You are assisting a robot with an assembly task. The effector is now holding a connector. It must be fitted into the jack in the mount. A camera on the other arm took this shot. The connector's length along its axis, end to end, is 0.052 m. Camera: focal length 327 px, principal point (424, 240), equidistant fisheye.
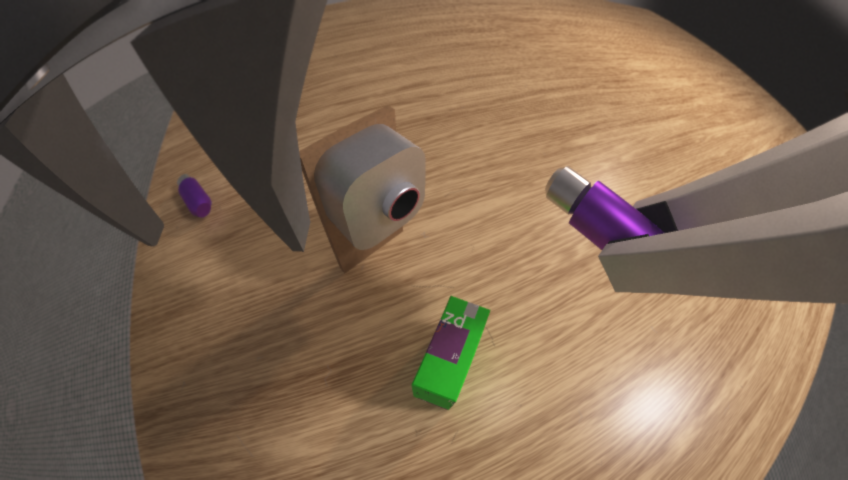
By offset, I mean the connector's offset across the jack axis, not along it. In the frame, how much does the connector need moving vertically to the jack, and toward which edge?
42.3 mm, toward the bottom edge
